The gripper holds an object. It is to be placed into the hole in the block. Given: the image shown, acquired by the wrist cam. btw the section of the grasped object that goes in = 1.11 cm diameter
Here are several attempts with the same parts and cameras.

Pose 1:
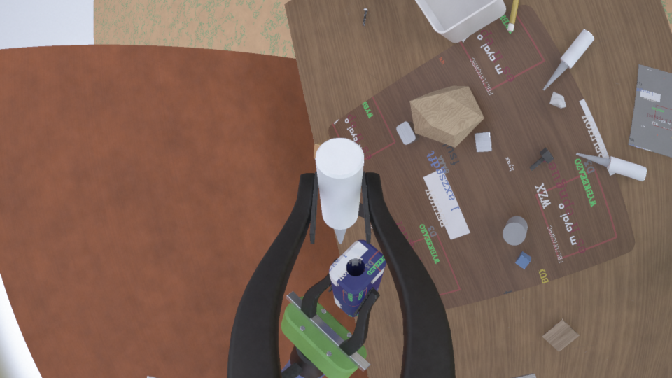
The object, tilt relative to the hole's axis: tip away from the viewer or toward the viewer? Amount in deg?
away, 3°
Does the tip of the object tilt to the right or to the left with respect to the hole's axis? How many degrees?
left, 1°
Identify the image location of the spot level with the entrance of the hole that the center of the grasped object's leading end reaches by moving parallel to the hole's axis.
(340, 244)
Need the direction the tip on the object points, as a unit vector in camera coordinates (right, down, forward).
[0.01, 0.46, 0.89]

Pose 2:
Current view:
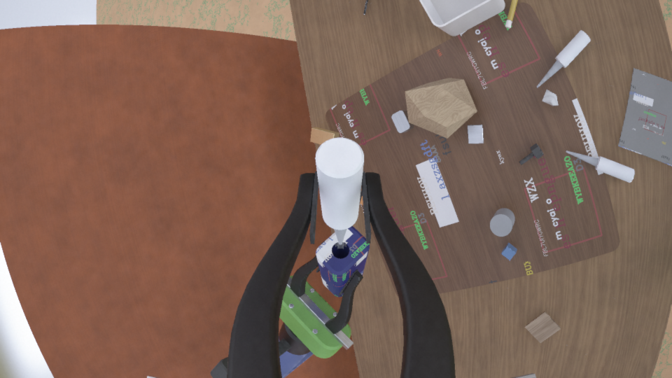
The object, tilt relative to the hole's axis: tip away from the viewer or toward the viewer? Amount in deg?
0°
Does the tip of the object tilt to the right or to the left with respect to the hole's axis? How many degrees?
0°
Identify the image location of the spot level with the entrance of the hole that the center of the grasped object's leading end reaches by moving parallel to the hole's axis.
(340, 250)
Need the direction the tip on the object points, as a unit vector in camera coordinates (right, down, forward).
[0.01, 0.47, 0.88]

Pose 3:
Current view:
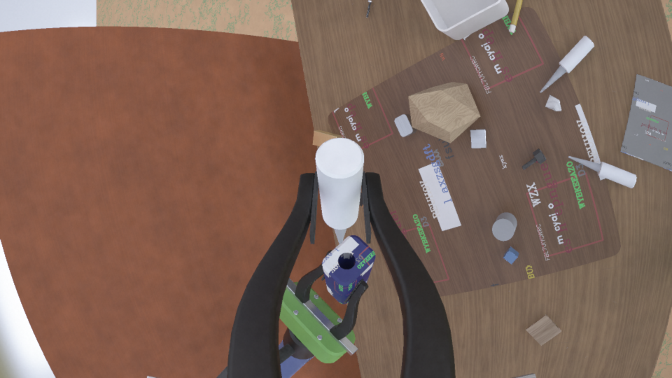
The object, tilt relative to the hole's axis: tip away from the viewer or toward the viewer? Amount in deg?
0°
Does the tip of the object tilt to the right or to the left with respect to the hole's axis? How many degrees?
0°
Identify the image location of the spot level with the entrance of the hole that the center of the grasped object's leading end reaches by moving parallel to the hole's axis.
(340, 251)
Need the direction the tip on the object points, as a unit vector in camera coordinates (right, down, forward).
[0.01, 0.46, 0.89]

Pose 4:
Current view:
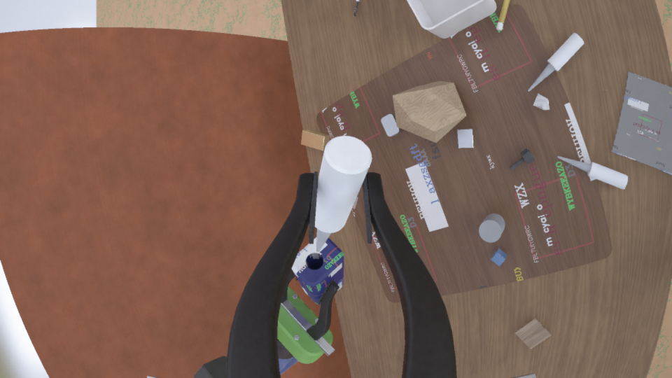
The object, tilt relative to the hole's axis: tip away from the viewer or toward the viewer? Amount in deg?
toward, 2°
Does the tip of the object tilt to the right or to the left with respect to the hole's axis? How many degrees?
left, 11°
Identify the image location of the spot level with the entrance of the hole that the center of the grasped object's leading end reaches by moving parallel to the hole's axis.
(319, 258)
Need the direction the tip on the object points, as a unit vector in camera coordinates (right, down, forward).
[-0.16, 0.52, 0.84]

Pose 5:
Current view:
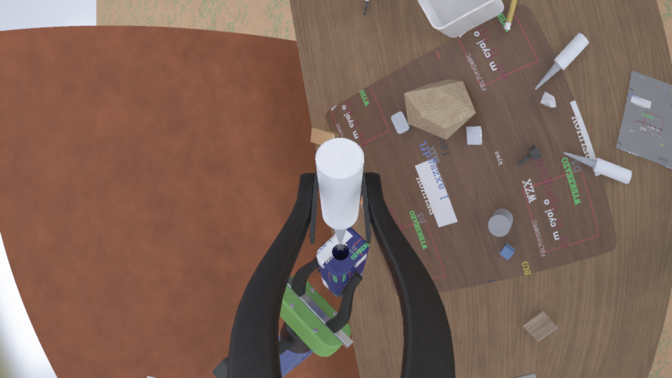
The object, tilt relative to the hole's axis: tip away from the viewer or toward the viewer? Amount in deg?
0°
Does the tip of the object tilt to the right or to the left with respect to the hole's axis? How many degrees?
0°
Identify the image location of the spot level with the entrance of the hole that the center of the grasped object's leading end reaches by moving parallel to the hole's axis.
(340, 252)
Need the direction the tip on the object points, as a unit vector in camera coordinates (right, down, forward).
[0.01, 0.46, 0.89]

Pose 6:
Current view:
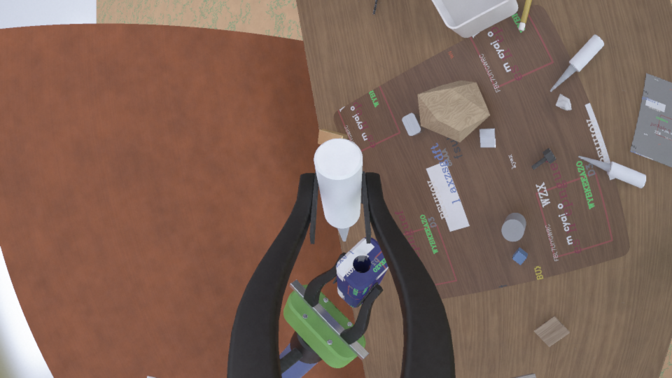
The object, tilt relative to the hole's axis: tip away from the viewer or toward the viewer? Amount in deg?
away, 1°
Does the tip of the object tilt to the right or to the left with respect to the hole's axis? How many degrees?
right, 2°
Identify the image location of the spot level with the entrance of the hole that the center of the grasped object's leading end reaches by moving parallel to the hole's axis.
(344, 245)
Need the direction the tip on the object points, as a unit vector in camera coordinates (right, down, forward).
[0.04, 0.44, 0.89]

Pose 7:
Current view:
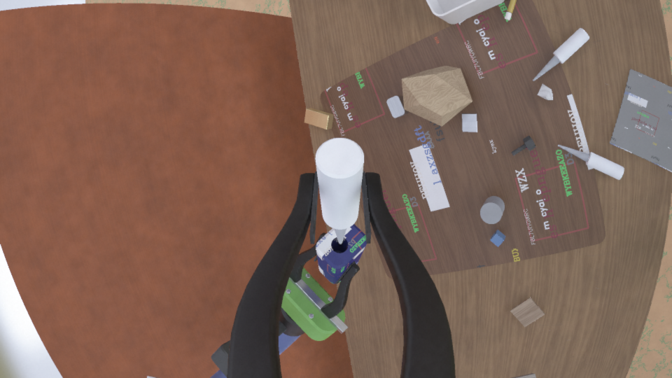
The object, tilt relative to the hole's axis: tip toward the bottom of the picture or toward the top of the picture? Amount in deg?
down, 5°
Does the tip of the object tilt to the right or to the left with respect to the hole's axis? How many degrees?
right, 2°
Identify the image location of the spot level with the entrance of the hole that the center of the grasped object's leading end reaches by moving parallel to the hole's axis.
(339, 250)
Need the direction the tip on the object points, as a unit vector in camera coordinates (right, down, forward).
[0.01, 0.46, 0.89]

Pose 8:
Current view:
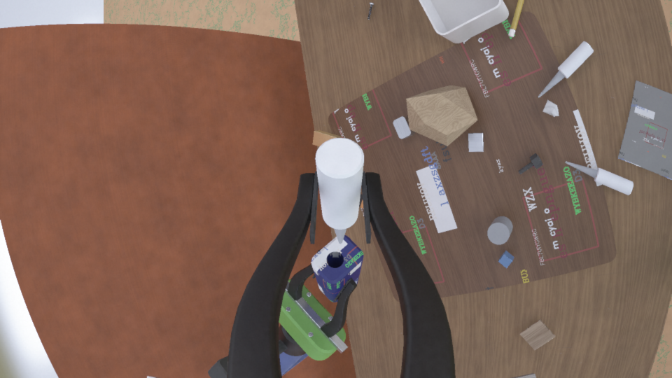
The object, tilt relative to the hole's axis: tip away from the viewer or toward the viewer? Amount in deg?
0°
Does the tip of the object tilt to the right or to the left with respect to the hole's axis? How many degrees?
0°
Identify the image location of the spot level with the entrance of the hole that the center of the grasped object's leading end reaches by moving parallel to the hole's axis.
(340, 253)
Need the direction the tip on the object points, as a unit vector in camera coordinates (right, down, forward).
[0.01, 0.46, 0.89]
